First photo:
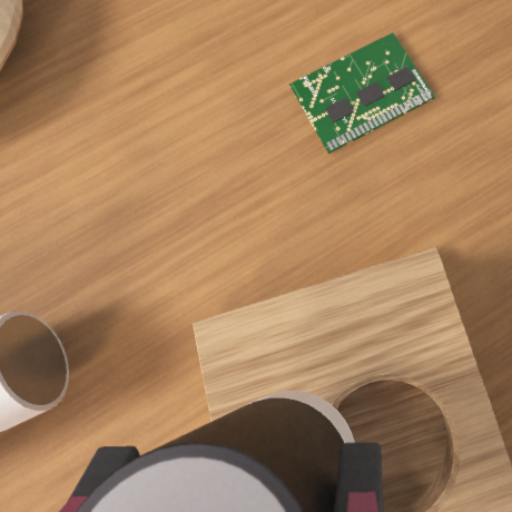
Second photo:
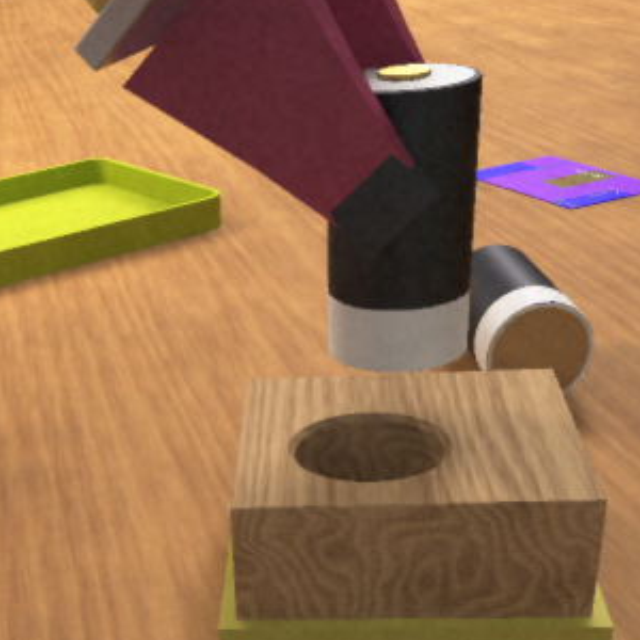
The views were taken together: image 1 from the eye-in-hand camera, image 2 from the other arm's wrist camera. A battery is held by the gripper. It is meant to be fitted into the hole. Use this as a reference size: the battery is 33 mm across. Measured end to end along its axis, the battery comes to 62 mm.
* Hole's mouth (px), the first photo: (388, 450)
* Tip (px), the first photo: (288, 464)
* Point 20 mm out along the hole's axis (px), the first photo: (387, 471)
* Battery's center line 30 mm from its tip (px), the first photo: (253, 508)
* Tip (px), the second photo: (396, 348)
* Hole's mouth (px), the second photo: (369, 445)
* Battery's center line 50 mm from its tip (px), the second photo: (402, 130)
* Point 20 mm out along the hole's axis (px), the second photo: (370, 364)
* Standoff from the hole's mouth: 15.2 mm
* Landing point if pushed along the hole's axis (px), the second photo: (395, 406)
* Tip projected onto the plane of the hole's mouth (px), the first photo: (300, 450)

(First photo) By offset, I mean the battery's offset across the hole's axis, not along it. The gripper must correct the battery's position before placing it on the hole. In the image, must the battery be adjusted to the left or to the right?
To the right

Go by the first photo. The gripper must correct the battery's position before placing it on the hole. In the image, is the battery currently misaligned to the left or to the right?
To the left

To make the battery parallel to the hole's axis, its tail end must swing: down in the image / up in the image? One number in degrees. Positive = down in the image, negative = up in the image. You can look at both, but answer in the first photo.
0
